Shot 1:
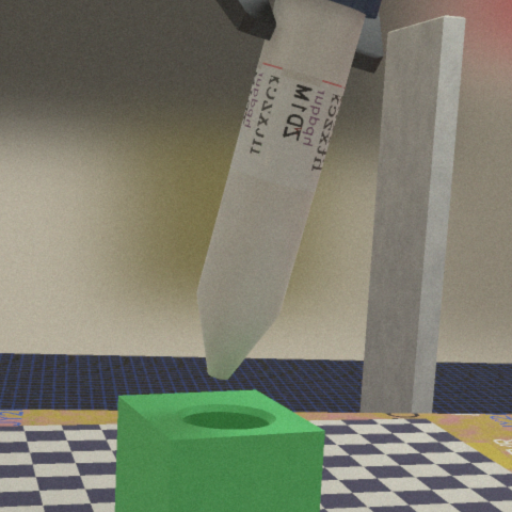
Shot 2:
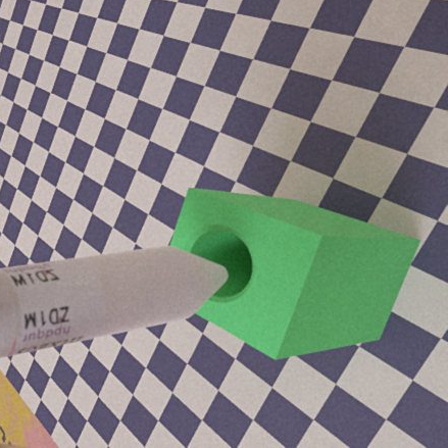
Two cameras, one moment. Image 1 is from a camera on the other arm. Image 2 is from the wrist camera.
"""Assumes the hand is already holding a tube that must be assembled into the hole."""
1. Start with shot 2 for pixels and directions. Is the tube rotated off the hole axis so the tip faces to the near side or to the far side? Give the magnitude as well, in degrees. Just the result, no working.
near side, 11°
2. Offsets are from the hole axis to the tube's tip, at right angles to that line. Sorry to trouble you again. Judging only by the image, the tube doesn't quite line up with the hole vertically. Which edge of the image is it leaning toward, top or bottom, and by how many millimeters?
Bottom, 3 mm
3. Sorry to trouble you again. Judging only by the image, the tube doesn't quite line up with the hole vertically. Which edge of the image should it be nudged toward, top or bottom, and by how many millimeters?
Top, 3 mm
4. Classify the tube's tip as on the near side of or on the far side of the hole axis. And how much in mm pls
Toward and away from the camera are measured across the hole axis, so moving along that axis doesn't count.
near side, 6 mm
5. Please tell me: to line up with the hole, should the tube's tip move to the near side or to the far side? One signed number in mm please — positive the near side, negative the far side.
-6
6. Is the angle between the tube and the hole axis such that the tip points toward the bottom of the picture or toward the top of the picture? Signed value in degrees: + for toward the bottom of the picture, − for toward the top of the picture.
-6
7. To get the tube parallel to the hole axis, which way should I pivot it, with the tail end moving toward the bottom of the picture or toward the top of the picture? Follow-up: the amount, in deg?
up, 6°
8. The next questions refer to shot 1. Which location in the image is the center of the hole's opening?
(225, 416)
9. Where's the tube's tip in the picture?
(218, 375)
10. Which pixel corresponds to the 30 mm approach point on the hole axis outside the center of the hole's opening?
(231, 296)
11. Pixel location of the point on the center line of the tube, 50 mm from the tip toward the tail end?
(271, 183)
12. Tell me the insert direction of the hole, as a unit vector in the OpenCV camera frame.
[-0.06, 0.98, 0.19]
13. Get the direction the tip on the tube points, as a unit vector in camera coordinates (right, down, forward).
[-0.28, 0.94, 0.22]
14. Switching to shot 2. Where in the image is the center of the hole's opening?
(216, 263)
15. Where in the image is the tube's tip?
(220, 273)
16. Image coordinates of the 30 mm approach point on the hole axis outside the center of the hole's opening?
(157, 263)
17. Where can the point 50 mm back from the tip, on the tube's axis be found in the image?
(83, 297)
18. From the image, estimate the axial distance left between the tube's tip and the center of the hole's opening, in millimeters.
9 mm
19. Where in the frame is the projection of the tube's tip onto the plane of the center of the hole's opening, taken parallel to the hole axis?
(236, 273)
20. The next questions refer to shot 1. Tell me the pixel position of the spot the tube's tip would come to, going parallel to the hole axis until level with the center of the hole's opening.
(216, 409)
